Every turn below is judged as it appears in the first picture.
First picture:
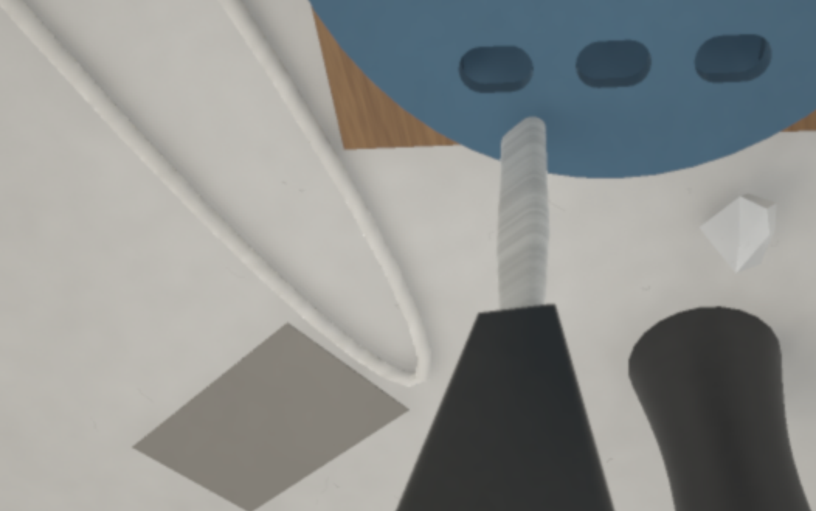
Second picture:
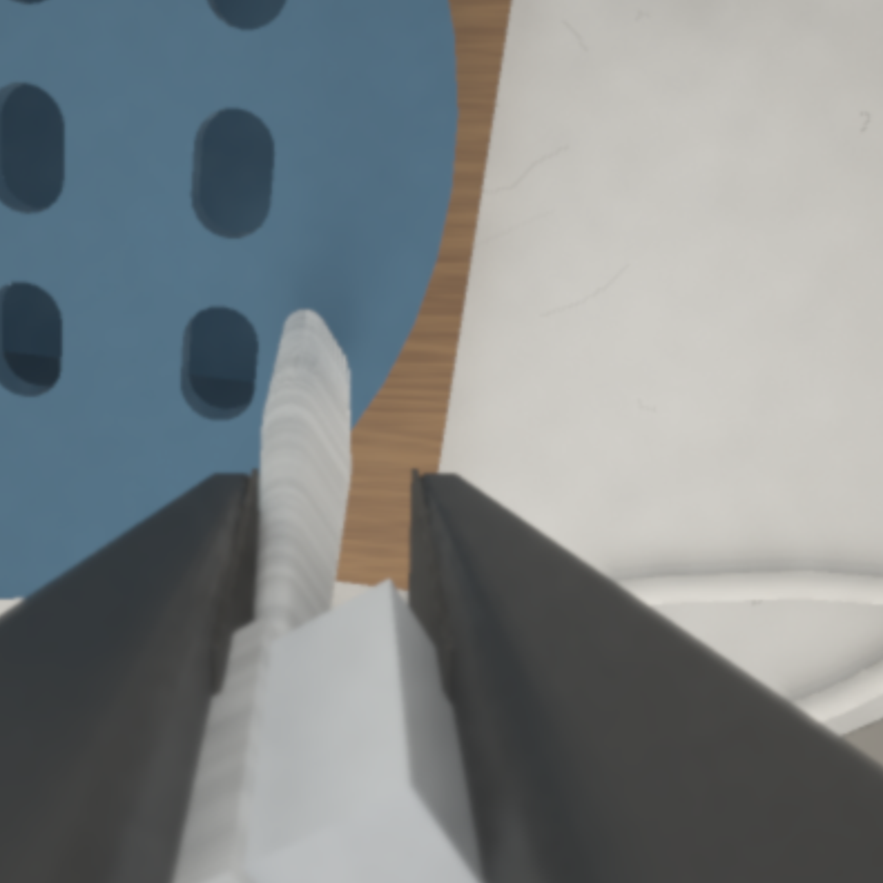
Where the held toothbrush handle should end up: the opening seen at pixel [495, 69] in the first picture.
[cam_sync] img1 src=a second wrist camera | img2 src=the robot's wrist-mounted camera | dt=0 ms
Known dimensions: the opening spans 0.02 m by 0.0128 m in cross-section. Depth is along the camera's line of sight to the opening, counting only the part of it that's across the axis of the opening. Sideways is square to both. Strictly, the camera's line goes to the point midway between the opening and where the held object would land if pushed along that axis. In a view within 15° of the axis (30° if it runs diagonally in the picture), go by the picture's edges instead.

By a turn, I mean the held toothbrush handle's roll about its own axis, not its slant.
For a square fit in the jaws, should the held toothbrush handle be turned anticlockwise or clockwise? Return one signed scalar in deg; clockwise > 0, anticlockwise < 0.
31
